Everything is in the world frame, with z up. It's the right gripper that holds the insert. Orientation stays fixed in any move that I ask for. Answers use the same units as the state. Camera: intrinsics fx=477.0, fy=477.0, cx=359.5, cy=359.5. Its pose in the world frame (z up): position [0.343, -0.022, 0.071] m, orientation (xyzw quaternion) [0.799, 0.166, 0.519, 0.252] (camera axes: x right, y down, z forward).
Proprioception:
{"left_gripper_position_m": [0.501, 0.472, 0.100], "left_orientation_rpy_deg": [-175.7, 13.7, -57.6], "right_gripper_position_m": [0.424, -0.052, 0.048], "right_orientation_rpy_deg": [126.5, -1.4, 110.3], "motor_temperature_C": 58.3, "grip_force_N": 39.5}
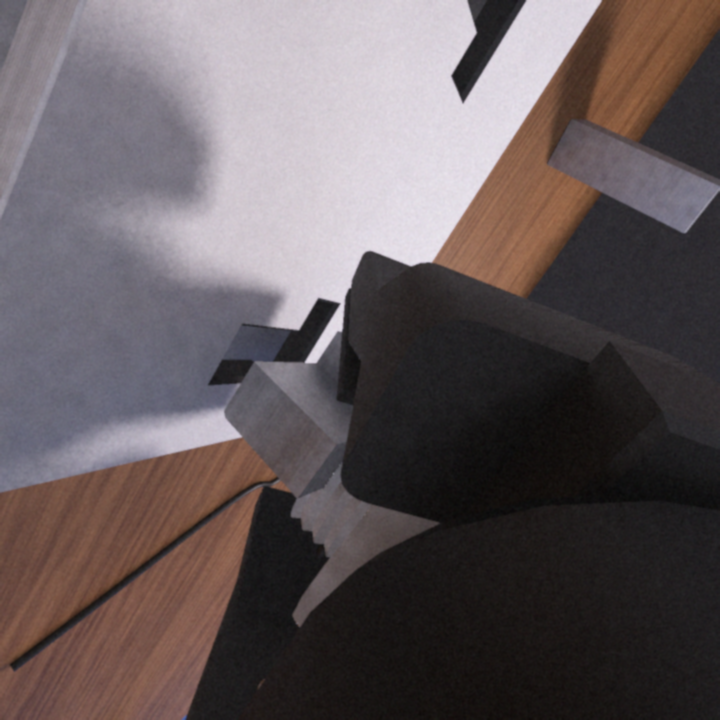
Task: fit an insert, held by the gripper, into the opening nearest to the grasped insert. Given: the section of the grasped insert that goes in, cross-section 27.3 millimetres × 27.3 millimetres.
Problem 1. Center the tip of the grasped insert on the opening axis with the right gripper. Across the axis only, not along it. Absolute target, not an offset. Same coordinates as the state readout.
[0.431, -0.052, 0.048]
